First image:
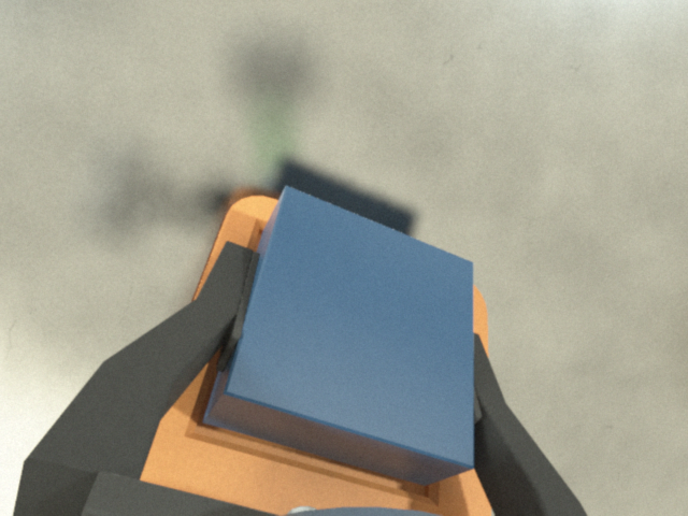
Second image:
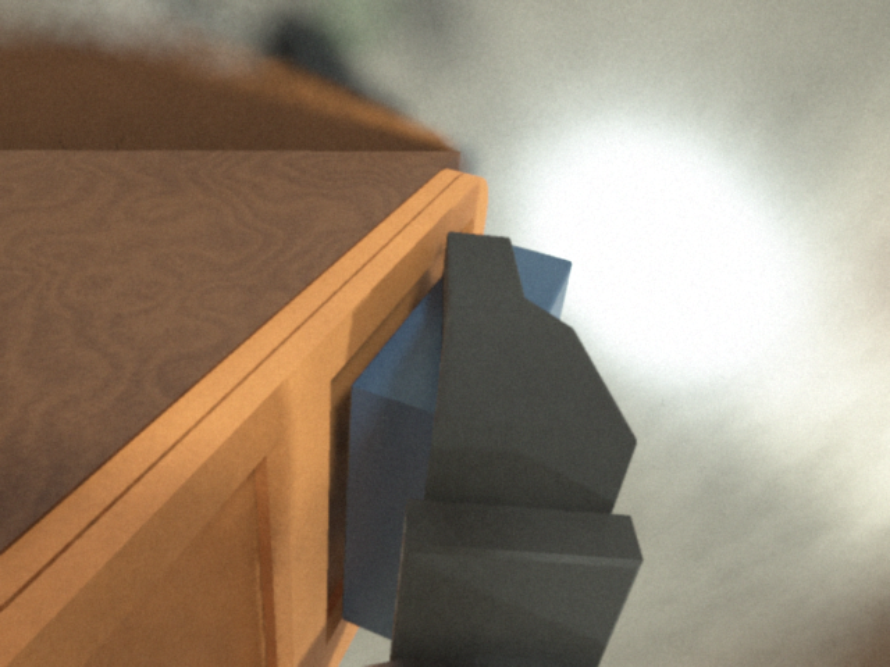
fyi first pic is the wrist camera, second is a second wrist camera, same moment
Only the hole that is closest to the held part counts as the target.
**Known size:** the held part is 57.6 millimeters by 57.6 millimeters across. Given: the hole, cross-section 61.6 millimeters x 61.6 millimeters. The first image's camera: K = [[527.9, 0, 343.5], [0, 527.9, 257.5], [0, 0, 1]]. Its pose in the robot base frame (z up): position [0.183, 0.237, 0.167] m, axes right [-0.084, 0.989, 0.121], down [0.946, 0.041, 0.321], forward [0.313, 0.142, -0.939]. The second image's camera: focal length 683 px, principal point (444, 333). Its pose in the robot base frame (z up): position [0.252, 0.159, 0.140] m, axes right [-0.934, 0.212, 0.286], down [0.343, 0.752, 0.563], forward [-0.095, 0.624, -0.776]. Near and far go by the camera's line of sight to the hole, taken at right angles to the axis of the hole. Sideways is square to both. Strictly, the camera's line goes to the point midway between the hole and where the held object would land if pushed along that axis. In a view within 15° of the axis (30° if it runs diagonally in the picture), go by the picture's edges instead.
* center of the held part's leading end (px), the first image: (337, 349)
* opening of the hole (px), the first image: (340, 350)
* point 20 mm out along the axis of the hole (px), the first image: (371, 319)
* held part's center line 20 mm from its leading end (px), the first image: (369, 318)
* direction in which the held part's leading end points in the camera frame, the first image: [-0.40, 0.51, 0.77]
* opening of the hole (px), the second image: (405, 418)
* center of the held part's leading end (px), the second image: (410, 417)
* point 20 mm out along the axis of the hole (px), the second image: (498, 449)
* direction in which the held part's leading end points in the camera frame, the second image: [-0.93, -0.28, 0.23]
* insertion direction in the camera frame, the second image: [-0.93, -0.28, 0.23]
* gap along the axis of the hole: 1 mm
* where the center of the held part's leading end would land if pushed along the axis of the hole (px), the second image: (404, 415)
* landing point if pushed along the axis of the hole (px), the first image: (335, 350)
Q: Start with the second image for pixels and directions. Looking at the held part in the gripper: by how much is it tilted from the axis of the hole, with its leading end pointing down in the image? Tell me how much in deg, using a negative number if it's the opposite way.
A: 0
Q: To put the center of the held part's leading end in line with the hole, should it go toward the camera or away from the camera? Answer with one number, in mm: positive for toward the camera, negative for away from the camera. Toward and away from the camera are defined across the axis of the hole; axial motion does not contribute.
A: -1
